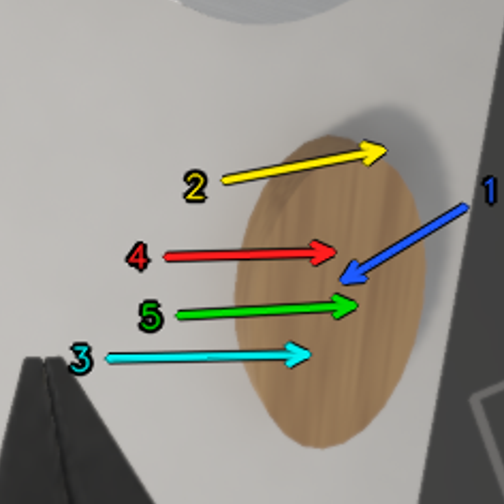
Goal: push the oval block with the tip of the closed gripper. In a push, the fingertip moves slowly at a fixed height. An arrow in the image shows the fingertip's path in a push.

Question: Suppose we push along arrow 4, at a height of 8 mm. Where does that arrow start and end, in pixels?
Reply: From (167, 256) to (331, 252)

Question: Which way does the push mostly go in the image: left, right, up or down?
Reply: right

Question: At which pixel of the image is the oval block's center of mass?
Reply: (325, 299)

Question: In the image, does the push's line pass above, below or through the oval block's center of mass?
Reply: Above it

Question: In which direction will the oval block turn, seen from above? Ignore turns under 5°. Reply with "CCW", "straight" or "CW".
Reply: CW
